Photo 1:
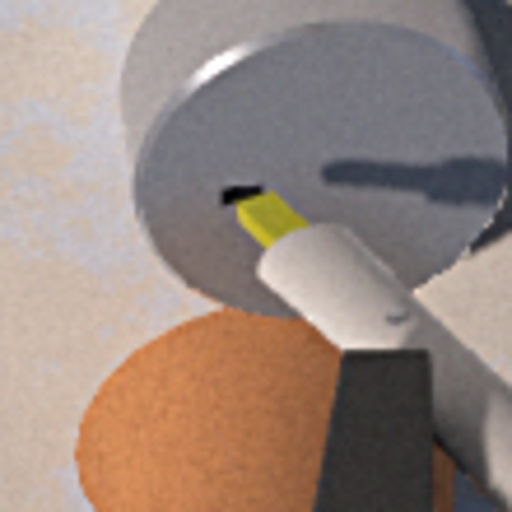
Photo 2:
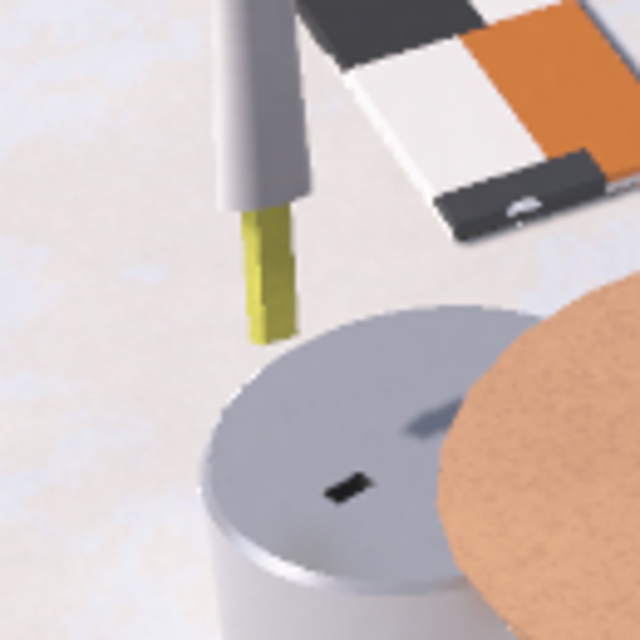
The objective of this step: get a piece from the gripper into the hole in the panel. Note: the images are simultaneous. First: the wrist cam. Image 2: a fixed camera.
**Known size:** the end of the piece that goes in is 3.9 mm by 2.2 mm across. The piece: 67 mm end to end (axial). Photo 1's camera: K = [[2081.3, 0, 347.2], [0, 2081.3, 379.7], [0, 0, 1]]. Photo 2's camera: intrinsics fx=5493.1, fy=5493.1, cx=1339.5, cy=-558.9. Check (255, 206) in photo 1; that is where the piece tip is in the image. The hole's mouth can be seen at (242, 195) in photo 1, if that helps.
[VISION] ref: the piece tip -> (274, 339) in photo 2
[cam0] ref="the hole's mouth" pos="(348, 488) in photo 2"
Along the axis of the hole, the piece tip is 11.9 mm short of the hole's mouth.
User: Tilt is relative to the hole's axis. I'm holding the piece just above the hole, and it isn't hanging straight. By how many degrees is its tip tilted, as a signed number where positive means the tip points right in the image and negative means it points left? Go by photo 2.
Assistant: -3°
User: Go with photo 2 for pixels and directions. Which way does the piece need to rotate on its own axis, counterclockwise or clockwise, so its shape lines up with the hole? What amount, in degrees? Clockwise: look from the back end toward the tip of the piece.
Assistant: Hard to tell from this view: probably between 13 deg clockwise and 21 deg counterclockwise. A closer look or another angle would help.
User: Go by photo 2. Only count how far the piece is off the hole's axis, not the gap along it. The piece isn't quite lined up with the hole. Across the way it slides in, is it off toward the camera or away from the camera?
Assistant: away
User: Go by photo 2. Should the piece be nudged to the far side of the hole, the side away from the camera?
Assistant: No
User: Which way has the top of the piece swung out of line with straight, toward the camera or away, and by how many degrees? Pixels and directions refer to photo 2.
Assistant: Away from the camera, 22°
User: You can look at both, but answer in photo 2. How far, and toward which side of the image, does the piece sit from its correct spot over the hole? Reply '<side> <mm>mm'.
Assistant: left 5mm
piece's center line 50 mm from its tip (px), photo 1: (497, 436)
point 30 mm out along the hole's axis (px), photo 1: (285, 402)
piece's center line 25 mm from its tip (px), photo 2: (256, 62)
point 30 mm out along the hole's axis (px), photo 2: (316, 215)
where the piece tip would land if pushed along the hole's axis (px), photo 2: (287, 445)
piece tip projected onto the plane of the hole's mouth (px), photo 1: (239, 129)
